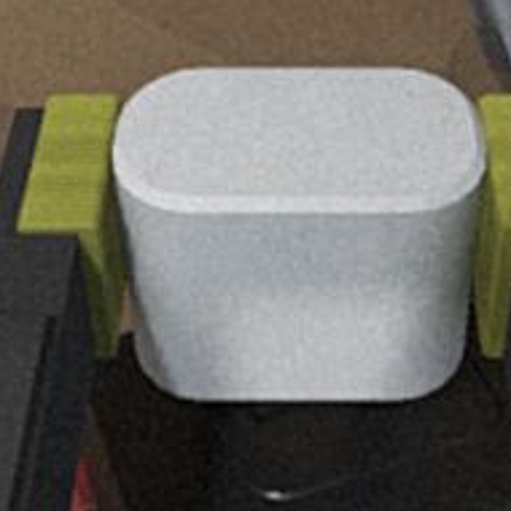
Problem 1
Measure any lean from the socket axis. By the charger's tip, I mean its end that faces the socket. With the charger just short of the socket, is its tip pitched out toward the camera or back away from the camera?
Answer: Back away from the camera
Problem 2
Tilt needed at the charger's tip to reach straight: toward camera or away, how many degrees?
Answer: Toward, 13°
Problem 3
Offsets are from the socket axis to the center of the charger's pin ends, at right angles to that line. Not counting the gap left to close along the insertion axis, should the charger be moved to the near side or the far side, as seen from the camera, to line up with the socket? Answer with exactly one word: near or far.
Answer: far
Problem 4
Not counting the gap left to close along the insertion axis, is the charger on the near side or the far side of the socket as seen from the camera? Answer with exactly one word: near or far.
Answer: near
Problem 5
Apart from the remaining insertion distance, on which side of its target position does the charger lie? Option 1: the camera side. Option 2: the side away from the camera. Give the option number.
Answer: 1
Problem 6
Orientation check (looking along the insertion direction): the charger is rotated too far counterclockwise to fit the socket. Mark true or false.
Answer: False
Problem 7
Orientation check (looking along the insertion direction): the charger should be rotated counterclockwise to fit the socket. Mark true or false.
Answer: True
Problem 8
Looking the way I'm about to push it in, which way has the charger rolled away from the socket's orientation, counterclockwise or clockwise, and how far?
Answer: Clockwise, 22°.
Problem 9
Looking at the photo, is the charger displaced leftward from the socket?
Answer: Yes
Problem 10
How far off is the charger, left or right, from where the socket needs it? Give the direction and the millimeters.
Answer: 6.4 mm left
